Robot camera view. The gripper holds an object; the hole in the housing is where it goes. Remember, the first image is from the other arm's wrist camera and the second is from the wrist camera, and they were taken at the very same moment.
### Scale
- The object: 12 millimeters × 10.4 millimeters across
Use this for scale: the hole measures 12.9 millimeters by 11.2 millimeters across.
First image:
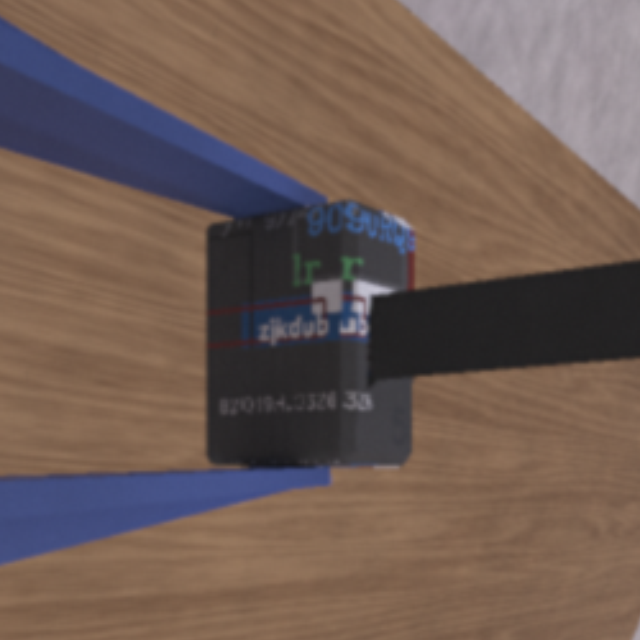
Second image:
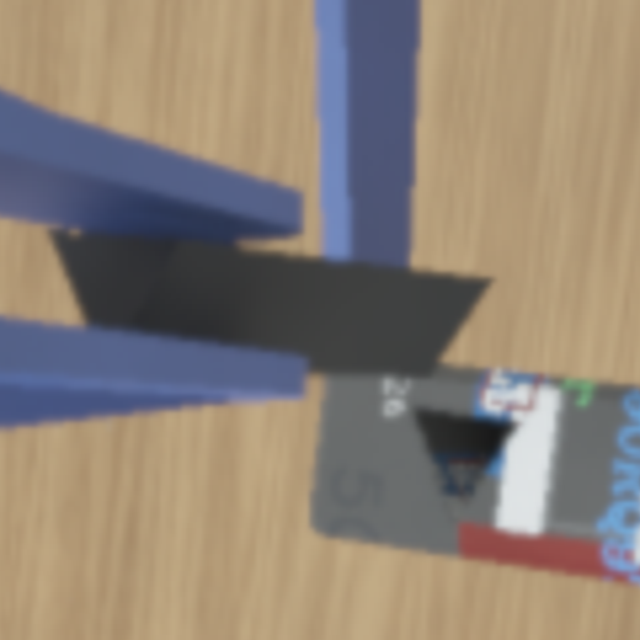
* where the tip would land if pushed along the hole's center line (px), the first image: [330, 345]
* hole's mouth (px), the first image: [381, 350]
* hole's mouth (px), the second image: [461, 449]
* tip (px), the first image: [383, 340]
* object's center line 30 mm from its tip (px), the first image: [580, 319]
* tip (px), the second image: [436, 308]
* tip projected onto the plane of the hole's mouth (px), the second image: [472, 315]
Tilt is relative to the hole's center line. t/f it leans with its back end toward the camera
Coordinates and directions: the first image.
false
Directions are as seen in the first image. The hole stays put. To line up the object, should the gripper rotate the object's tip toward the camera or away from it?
Rotate the tip 2° away from the camera.
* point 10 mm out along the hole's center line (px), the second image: [423, 447]
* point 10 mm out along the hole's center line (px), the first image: [435, 346]
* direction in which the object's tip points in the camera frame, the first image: [-0.83, -0.04, 0.55]
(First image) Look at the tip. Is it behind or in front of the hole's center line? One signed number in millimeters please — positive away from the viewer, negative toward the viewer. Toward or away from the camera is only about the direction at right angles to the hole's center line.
-13.9
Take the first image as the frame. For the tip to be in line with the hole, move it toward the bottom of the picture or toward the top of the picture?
down
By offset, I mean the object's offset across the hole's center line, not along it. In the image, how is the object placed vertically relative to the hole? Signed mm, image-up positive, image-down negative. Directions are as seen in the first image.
+1.5 mm
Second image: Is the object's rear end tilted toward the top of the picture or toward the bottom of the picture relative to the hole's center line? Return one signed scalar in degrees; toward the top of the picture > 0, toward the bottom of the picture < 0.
-2
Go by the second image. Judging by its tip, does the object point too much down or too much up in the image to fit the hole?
up
